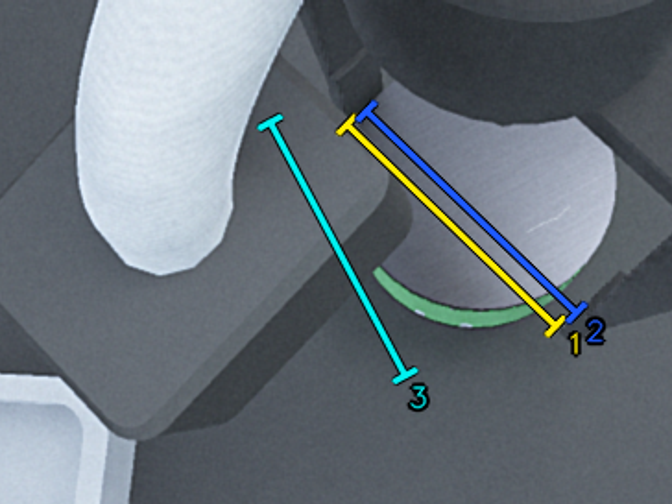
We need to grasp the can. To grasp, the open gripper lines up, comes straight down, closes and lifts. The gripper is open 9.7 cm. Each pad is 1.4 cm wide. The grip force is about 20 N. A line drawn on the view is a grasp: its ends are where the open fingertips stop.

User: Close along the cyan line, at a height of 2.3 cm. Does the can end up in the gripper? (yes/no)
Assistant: no
